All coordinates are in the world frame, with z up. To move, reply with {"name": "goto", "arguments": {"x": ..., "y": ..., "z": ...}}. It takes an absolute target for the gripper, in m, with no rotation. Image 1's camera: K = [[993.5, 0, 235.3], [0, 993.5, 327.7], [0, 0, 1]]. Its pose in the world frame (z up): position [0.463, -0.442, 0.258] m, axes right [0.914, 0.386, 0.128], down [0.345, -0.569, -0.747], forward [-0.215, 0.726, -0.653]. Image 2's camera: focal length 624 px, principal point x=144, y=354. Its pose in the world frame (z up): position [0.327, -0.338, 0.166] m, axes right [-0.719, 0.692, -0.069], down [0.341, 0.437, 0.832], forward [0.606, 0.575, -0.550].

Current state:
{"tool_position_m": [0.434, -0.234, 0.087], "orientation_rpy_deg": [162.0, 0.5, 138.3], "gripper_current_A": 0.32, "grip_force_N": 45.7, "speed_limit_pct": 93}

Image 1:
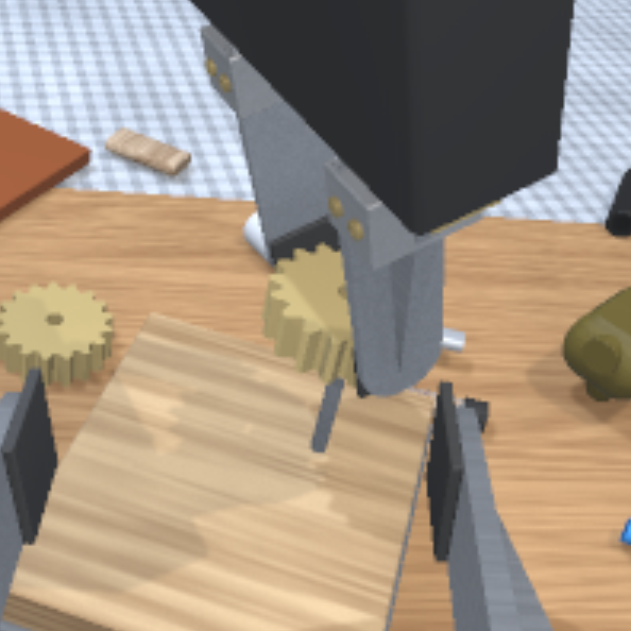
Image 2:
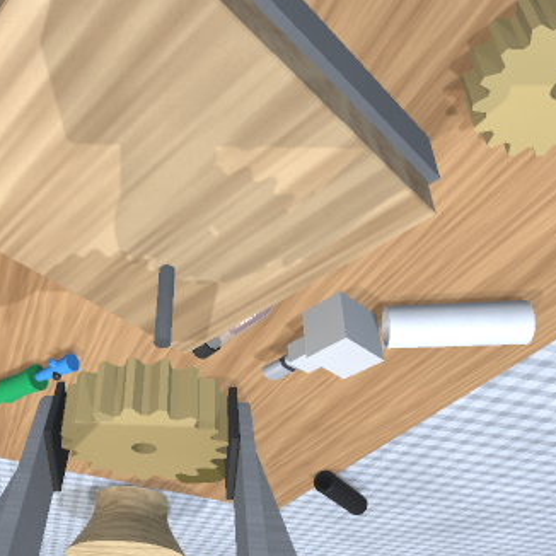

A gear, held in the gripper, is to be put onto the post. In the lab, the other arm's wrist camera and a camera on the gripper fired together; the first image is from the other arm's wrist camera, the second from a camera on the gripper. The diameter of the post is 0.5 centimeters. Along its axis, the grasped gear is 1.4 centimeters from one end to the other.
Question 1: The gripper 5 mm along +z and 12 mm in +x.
{"name": "goto", "arguments": {"x": 0.446, "y": -0.234, "z": 0.092}}
